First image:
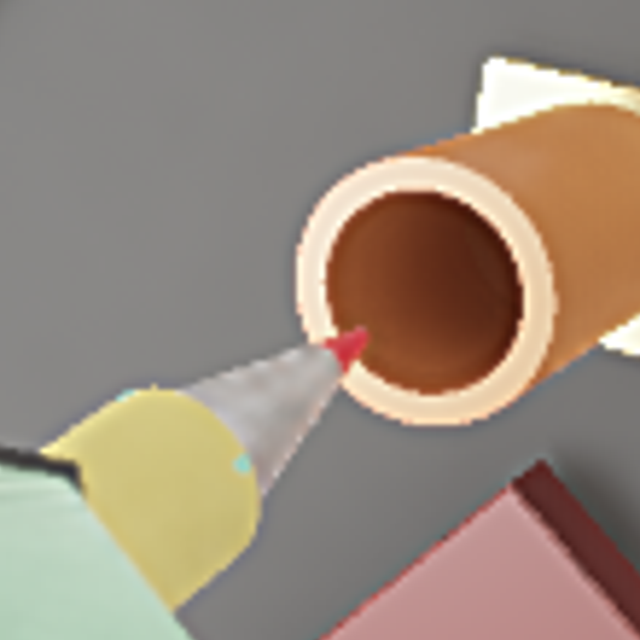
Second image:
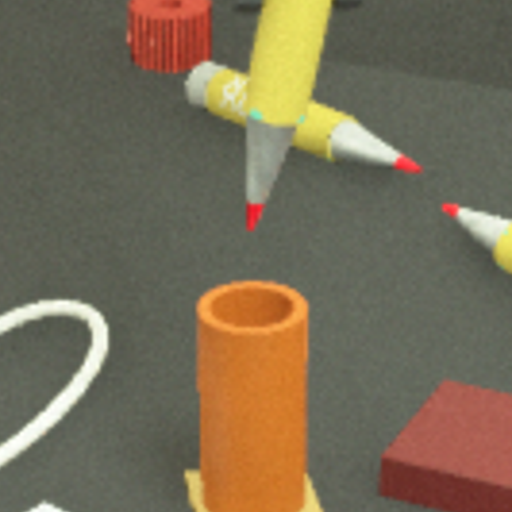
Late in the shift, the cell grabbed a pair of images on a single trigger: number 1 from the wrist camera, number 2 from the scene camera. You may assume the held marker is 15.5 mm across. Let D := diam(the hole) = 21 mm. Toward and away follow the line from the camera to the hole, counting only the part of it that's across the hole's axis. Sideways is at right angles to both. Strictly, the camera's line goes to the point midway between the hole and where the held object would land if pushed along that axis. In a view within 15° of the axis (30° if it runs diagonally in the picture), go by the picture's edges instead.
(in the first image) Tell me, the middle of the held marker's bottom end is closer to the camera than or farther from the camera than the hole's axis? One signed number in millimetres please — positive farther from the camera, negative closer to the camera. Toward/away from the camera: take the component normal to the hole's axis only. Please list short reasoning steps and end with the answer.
The first image: leading end at [361, 336], hole at [421, 291]
The second image: leading end at [249, 229], hole at [252, 307]
Let g be the gap along the axis, d the offset away from the first image's camera, and s the offset downward in the first image
s ≈ 1.3 mm
In the first image it looks 6.7 mm out along the axis: 0.4 g + 0.92 d - 0.01 s = 6.7
In the second image it looks 19.0 mm out along the axis: 0.88 g - 0.31 d + 0.37 s = 19.0
Solving: g = 20.5 mm, d = -1.6 mm
So: -1.6
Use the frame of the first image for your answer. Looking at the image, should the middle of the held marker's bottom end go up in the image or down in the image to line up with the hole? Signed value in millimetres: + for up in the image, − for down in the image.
1.3
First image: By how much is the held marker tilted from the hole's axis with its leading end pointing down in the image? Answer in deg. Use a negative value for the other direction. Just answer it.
-6
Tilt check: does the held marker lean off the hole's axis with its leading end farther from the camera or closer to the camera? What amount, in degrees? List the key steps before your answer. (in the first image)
If it were straight, the held marker would be seen about 26° from end-on
It's seen about 35° from end-on
Its tail end leans 35 - 26 = 9° farther from the camera, so its leading end points closer to the camera
So: Closer, 9°
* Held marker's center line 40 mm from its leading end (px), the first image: [125, 516]
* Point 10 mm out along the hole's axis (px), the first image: [383, 310]
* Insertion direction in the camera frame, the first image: [0.54, -0.09, 0.84]
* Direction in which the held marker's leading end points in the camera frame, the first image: [0.60, -0.25, 0.76]
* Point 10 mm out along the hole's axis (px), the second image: [251, 271]
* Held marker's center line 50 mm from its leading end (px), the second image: [288, 44]
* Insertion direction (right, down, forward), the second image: [0.00, 0.87, 0.50]
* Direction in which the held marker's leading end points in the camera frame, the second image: [-0.19, 0.84, 0.50]
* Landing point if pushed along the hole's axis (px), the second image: [250, 303]
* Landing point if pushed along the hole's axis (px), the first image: [440, 296]
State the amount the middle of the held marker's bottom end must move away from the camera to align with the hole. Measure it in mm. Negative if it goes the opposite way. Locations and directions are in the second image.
-2.0
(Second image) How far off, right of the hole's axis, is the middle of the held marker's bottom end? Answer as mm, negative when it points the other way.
-0.4
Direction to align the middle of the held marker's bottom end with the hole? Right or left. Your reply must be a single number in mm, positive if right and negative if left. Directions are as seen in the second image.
0.4
